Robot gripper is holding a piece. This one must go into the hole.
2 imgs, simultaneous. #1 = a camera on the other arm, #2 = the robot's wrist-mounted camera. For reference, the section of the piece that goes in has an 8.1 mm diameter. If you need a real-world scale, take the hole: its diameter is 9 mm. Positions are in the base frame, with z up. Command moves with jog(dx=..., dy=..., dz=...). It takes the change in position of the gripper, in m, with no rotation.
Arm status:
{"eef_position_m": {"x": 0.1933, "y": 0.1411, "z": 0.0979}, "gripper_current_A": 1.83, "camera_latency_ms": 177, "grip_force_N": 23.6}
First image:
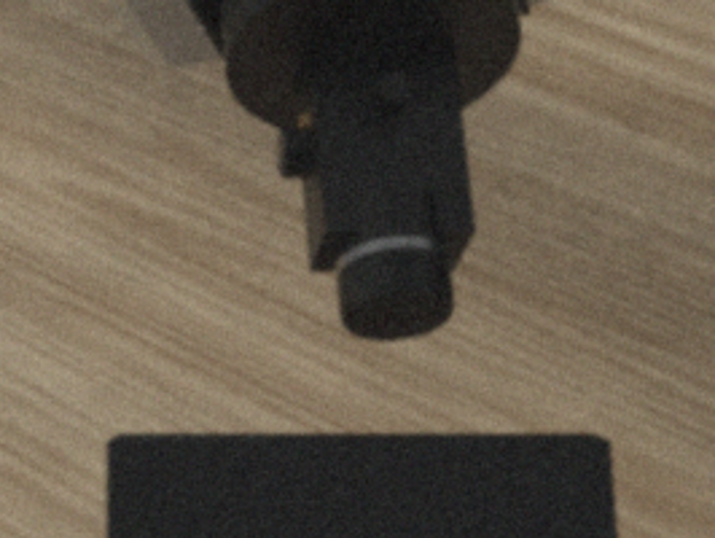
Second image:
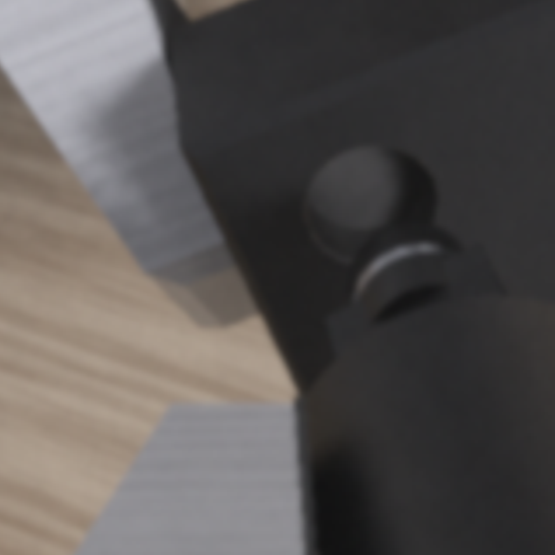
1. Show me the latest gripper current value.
1.83 A
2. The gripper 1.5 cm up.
jog(dx=0.0000, dy=0.0000, dz=0.0150)
